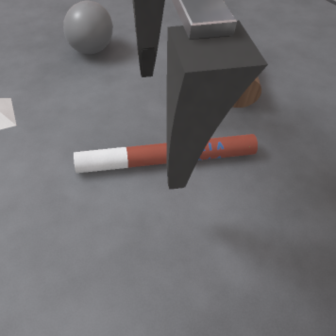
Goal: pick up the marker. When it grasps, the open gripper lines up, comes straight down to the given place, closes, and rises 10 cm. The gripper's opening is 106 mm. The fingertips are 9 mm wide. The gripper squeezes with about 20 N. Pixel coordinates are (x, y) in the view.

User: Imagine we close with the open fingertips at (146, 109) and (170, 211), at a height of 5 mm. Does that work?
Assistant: Yes
